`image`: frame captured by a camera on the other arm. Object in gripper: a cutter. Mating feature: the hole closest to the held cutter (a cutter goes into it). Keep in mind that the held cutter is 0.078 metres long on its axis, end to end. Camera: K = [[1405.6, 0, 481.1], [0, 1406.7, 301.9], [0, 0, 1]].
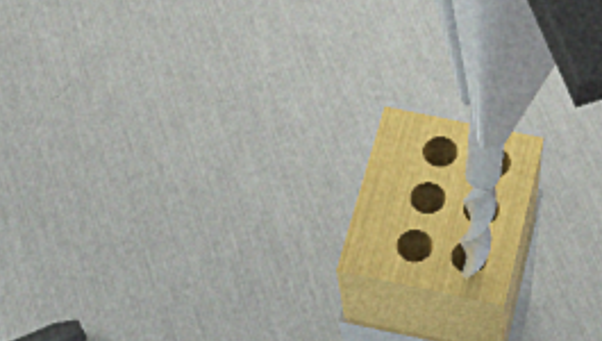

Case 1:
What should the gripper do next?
Tilt the cutter's top 2° to the left, pivoting on its bottom. Shift the cutter 0.8 mm to the left and 2.6 mm further from the camera. Then slide it straight in.
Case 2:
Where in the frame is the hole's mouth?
(469, 257)
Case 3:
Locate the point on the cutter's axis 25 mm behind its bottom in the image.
(478, 216)
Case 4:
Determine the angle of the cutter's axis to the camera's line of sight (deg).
27
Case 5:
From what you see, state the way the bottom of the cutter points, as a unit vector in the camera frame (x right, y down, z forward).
[-0.06, 0.43, 0.90]
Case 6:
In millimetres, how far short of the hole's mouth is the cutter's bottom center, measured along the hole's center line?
0.3 mm
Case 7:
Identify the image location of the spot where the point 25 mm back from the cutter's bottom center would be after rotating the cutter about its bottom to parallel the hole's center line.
(473, 217)
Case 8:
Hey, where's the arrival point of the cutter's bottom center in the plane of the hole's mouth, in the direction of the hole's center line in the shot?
(472, 266)
